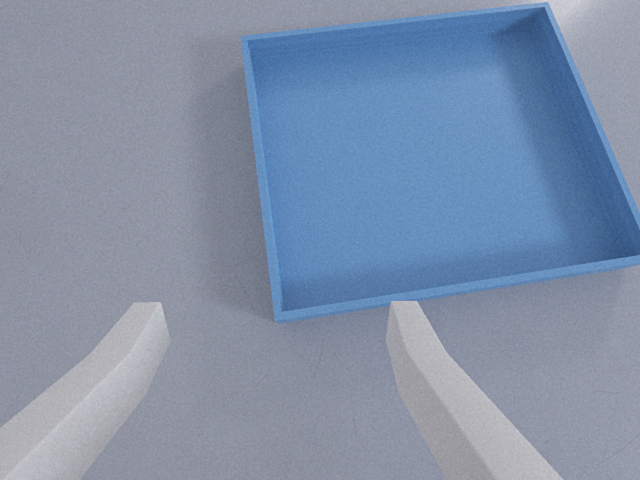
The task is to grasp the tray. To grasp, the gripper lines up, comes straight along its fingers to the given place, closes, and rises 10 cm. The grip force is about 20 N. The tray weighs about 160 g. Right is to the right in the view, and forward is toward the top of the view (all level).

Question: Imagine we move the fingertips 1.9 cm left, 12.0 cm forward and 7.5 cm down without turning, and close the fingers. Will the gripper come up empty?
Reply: Yes

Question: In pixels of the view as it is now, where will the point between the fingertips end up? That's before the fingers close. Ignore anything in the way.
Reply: [263, 116]

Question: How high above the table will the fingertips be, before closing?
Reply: 3.1 cm

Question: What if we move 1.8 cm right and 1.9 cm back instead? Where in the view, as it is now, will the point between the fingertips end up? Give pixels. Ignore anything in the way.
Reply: [342, 396]

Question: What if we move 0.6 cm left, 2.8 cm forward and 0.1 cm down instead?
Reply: [261, 228]
